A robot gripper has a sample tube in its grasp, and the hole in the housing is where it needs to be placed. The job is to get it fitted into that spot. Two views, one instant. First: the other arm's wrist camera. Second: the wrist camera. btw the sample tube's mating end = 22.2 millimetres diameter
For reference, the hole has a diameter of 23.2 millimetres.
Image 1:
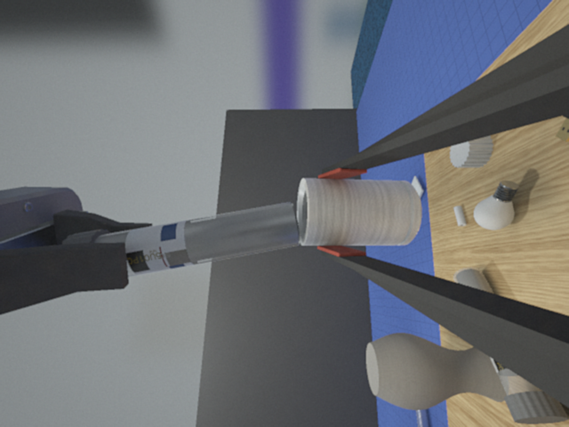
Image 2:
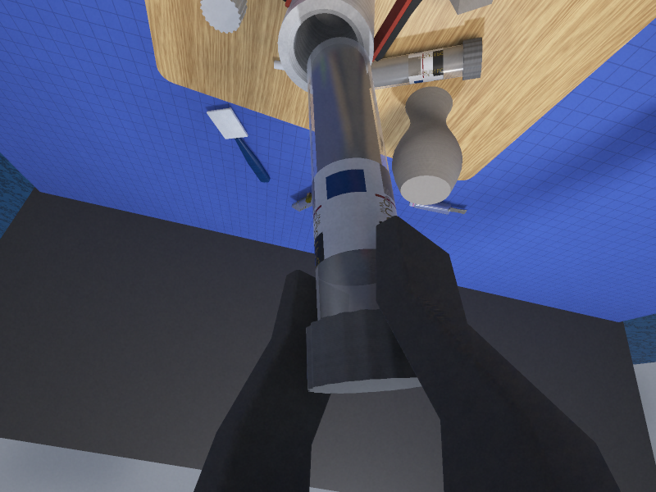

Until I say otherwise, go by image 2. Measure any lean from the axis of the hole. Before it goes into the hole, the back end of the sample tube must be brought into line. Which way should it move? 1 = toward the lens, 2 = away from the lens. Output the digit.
1

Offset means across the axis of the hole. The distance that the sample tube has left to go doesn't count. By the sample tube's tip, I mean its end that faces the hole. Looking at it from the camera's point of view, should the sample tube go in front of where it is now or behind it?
front

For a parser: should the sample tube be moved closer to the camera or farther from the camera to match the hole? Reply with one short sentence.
It should be moved closer to the camera.

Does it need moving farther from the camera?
No.

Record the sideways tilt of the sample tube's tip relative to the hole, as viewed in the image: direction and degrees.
Left, 9°

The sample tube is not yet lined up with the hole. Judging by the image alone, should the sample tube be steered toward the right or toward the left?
Toward the left

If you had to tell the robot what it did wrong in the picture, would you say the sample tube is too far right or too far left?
I'd say it's too far right.

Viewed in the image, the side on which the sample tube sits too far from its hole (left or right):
Right
